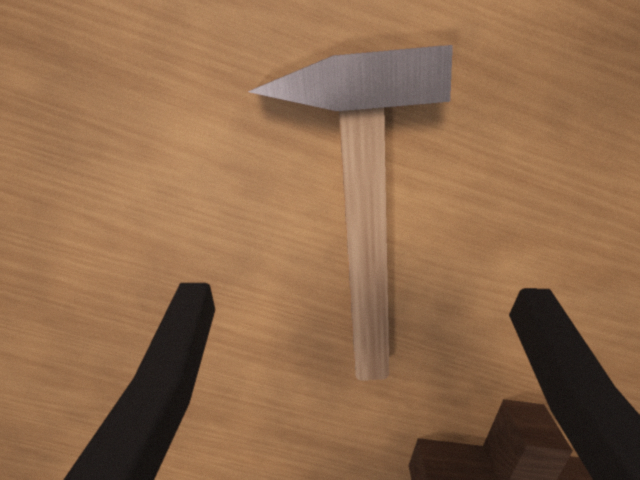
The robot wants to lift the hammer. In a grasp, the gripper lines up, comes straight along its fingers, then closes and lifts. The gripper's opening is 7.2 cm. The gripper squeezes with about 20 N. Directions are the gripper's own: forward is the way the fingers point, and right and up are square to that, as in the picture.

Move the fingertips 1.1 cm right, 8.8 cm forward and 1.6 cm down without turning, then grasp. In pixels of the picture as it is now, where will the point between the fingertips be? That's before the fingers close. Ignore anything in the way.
[371, 172]

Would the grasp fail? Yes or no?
Yes

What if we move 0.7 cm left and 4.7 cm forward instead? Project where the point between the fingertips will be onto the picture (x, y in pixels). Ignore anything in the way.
[332, 192]

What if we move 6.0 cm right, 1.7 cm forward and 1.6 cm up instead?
[606, 210]
